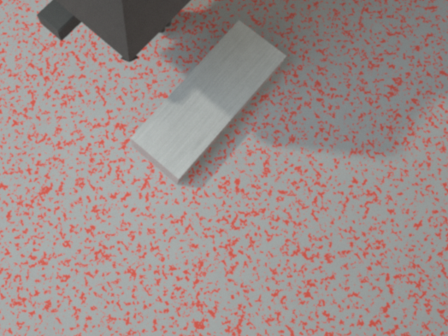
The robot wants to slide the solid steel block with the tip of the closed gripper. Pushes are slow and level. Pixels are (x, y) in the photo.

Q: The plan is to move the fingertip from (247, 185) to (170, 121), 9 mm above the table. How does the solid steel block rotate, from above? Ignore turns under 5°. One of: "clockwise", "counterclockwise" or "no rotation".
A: clockwise
